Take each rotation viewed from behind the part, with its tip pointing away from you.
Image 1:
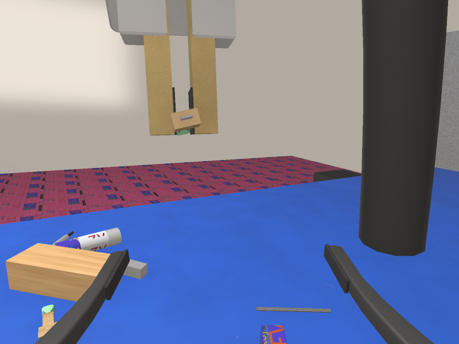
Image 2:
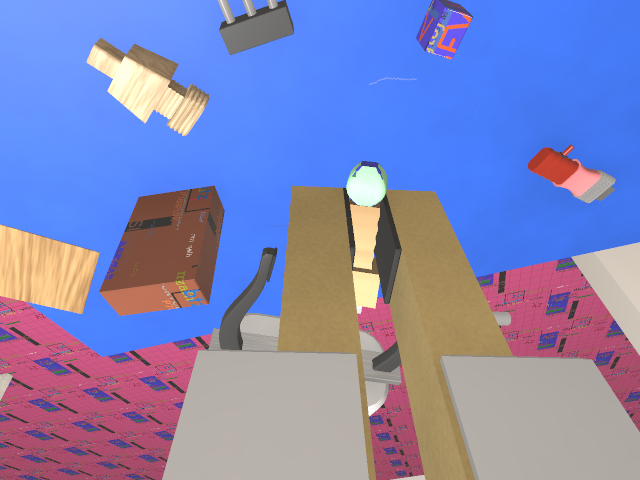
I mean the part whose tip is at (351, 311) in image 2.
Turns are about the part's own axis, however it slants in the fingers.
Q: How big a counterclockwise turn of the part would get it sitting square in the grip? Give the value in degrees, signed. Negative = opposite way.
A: 11
